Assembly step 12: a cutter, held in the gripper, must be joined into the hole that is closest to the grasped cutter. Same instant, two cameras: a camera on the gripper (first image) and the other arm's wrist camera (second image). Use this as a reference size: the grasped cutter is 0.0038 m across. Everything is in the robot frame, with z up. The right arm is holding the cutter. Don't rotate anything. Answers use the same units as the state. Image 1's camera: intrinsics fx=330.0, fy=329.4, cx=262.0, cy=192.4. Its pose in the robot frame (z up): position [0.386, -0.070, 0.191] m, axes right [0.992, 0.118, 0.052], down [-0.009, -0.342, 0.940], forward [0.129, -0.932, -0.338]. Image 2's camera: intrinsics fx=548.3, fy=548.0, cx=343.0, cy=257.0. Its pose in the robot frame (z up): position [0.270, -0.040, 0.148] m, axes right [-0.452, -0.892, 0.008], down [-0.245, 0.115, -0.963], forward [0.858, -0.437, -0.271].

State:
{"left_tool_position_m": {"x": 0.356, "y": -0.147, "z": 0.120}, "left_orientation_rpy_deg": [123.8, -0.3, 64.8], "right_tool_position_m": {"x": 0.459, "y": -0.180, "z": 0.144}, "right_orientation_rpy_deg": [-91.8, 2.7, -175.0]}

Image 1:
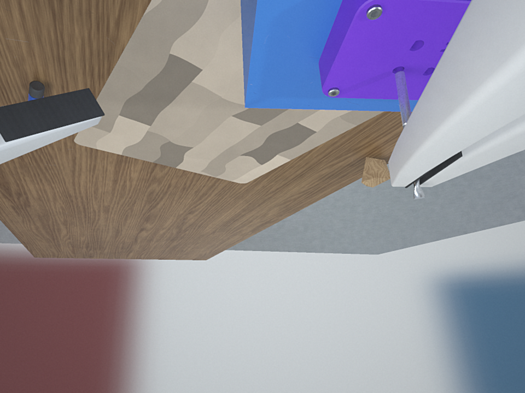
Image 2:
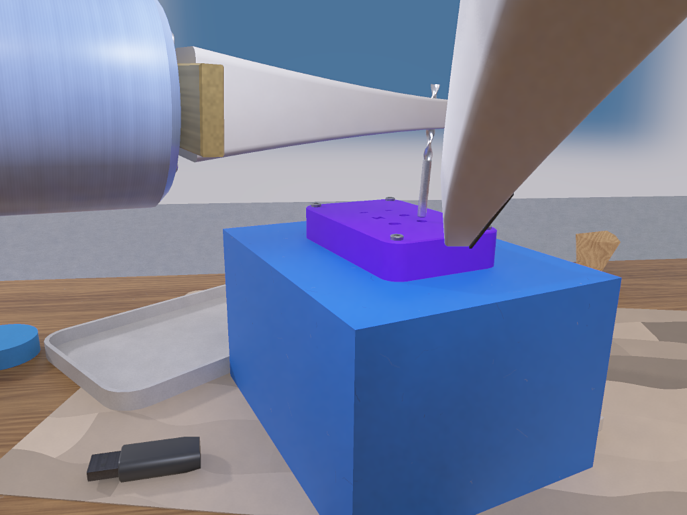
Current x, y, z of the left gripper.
{"x": 0.356, "y": -0.147, "z": 0.120}
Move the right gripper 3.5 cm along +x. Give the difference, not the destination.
{"x": 0.035, "y": 0.000, "z": 0.000}
